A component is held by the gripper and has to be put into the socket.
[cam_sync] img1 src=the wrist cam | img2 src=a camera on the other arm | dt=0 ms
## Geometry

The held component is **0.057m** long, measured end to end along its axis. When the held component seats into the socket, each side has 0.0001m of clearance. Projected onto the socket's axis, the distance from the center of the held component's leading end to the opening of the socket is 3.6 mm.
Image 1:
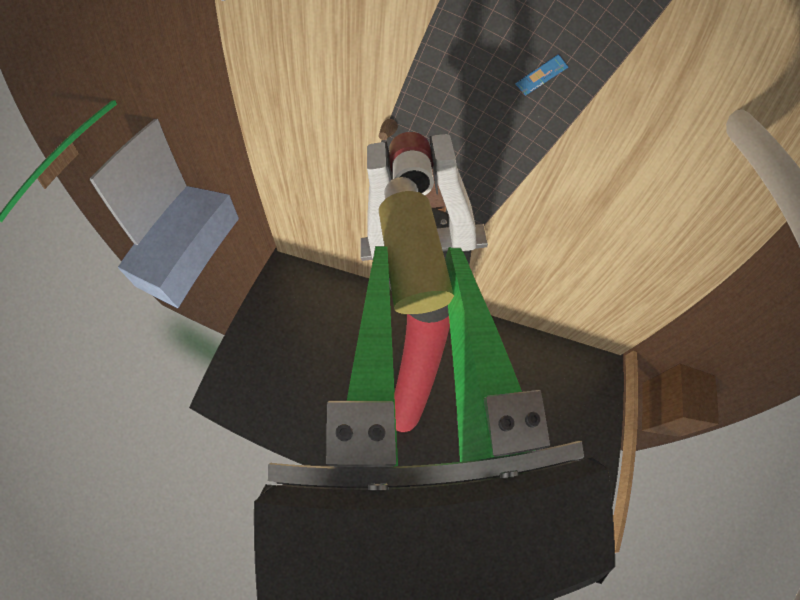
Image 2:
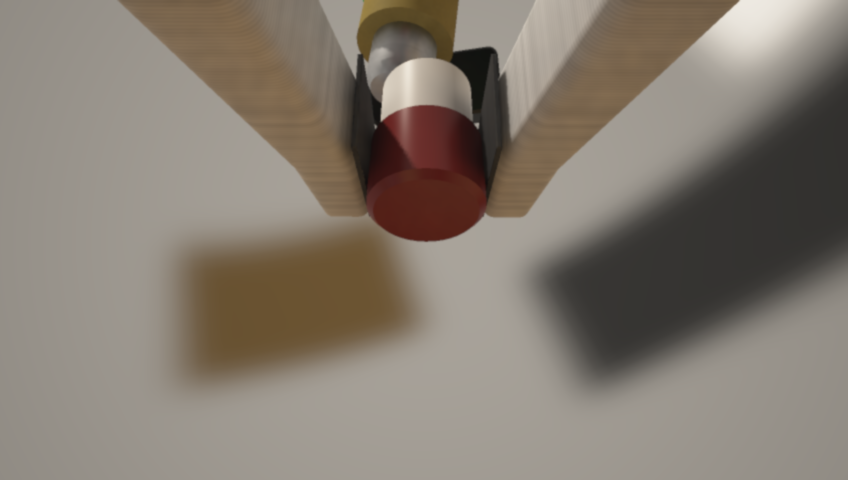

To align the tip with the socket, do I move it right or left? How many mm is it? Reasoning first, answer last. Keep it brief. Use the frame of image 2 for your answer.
Tip at x=397, y=91, socket at x=426, y=95
Gap along the axis ≈ 3.6 mm
Pushed straight in, it lands at x=397, y=102
Its miss has a component of 29.4 px left
Scale that way ≈ 4.61 px/mm
Offset = 29.4 / 4.61 = 6.4 mm
So: Right, 6.4 mm
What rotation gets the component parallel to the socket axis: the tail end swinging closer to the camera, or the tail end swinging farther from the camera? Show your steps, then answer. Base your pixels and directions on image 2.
Tip at x=397, y=91
20 mm back along its center line: x=408, y=23
If it were straight, that would be at x=400, y=35
The difference has a component of 13.2 px closer to the camera
At about 3.73 px/mm, that's 13.2 / 3.73 = 3.5 mm
Its tail end leans asin(3.5 / 20) = 10° that way, so its tip points farther from the camera
So: Farther
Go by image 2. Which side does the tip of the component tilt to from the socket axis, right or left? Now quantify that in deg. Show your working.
Tip at x=397, y=91
20 mm back along its center line: x=408, y=23
If it were straight, that would be at x=400, y=35
The difference has a component of 7.9 px right
At about 4.15 px/mm, that's 7.9 / 4.15 = 1.9 mm
Its tail end leans asin(1.9 / 20) = 5° that way, so its tip points left
So: Left, 5°
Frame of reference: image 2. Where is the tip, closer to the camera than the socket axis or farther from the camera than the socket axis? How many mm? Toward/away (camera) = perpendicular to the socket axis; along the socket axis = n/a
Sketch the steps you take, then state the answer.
Tip at x=397, y=91, socket at x=426, y=95
Gap along the axis ≈ 3.6 mm
Pushed straight in, it lands at x=397, y=102
Its miss has a component of 8.3 px farther from the camera
Scale that way ≈ 3.6 px/mm
Offset = 8.3 / 3.6 = 2.3 mm
So: Farther, 2.3 mm
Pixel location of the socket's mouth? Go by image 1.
x=413, y=183
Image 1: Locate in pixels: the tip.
x=399, y=186
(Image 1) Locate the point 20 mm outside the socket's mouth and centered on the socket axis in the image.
x=416, y=212
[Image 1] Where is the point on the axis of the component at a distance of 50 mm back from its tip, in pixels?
x=420, y=286
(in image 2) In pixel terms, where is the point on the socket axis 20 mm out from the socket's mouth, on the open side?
x=427, y=37
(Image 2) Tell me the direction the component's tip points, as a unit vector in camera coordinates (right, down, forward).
[-0.11, 0.92, -0.38]
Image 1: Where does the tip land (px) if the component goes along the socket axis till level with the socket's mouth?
x=399, y=181
